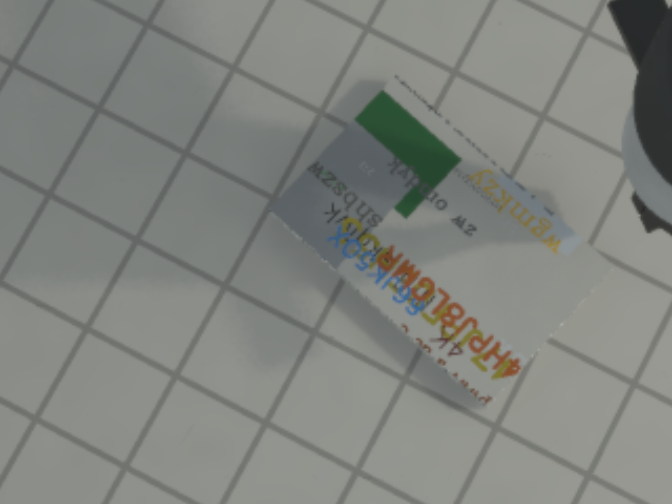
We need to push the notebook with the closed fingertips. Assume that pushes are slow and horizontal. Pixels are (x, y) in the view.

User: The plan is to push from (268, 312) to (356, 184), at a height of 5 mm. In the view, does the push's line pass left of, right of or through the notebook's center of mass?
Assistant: Left of it

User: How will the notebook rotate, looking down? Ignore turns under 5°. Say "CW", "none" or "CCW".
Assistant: CW
